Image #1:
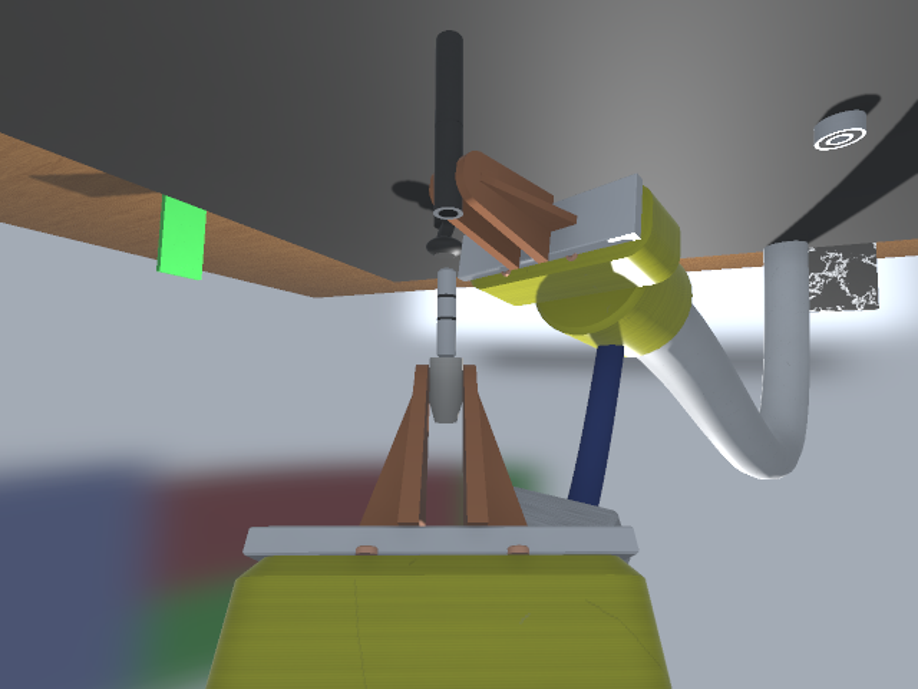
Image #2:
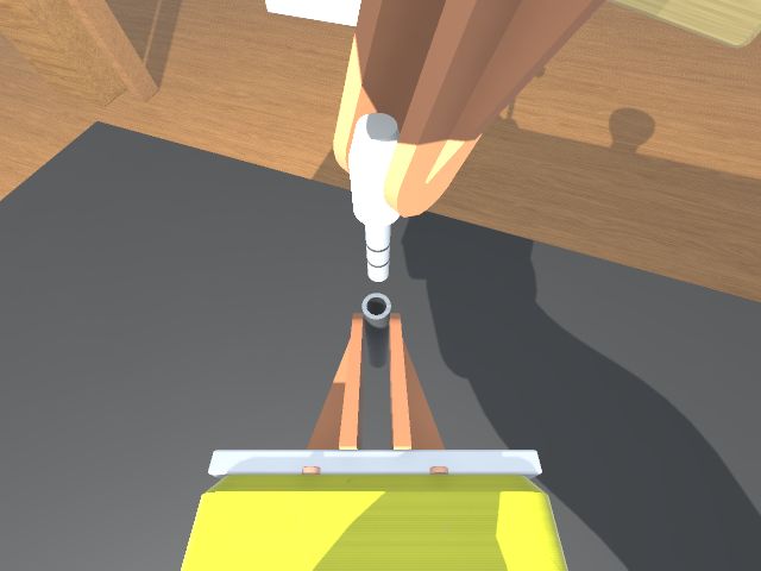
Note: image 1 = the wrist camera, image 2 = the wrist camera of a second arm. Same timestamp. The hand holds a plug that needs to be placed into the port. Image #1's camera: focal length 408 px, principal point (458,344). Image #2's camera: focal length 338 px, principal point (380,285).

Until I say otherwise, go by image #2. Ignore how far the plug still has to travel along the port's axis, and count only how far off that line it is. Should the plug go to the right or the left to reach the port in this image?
The left
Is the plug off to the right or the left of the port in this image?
The right
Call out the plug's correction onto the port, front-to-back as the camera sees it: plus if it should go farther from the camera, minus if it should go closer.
-1.1 mm
